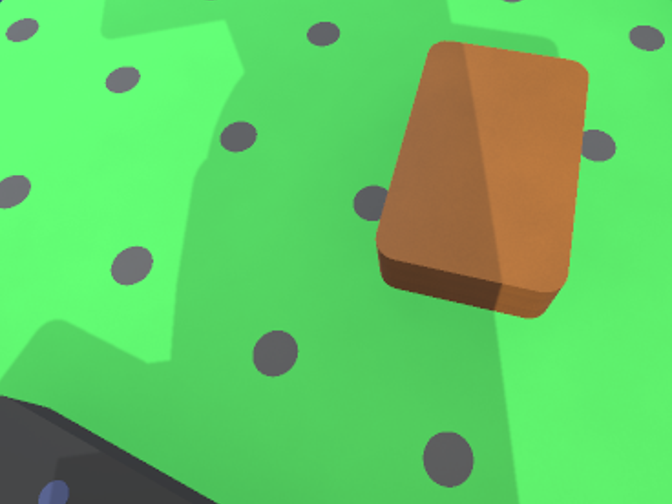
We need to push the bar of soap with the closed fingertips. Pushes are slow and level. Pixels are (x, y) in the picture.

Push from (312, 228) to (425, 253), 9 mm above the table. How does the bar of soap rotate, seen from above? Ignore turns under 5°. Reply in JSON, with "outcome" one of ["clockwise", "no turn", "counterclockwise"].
{"outcome": "counterclockwise"}
